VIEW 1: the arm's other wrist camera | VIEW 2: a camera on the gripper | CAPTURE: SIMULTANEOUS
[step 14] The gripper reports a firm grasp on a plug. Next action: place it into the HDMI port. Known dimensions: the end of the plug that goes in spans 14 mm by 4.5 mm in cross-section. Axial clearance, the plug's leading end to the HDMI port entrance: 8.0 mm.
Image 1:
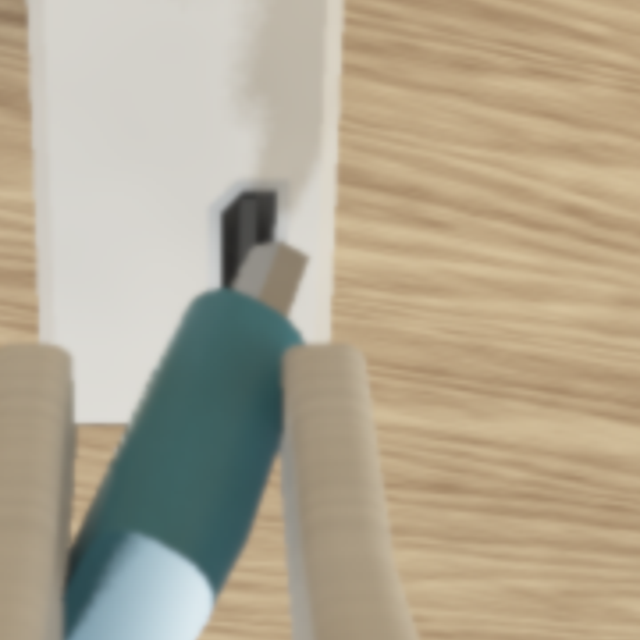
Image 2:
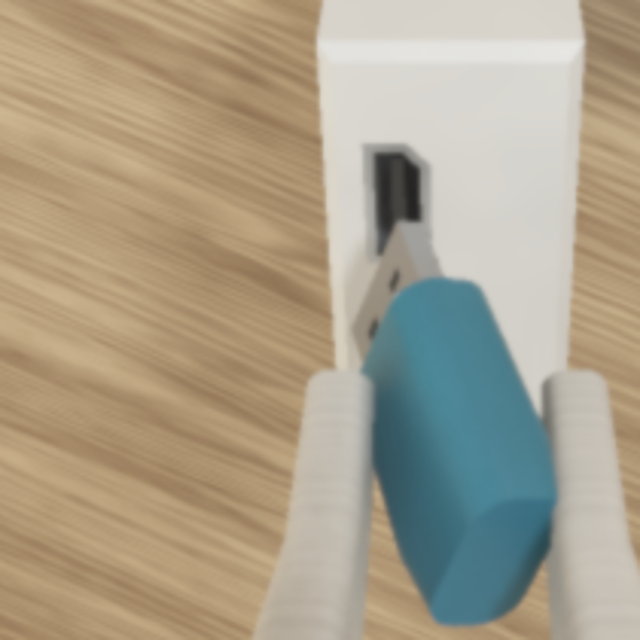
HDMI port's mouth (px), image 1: [247, 258]
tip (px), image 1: [254, 299]
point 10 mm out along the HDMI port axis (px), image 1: [253, 335]
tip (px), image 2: [393, 275]
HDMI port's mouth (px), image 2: [398, 204]
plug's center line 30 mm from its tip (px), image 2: [489, 540]
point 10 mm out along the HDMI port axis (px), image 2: [393, 276]
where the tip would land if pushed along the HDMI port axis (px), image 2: [396, 218]
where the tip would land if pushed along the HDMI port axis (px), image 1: [250, 239]

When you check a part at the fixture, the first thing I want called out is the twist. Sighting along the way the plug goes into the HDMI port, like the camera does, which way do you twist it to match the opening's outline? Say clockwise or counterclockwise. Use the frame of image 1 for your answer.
counterclockwise

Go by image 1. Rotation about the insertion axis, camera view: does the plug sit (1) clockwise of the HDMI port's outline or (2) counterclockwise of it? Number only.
1

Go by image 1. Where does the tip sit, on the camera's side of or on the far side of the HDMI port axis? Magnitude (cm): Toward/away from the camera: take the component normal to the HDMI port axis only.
camera's side, 0.2 cm

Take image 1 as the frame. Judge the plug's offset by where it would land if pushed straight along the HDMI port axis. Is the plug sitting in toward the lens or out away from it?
in

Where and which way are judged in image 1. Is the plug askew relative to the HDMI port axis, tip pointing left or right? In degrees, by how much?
right, 18°

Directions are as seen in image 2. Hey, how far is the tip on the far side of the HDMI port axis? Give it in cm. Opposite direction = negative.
0.2

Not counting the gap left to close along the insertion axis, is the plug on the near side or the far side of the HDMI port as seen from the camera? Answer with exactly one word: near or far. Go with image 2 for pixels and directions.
far
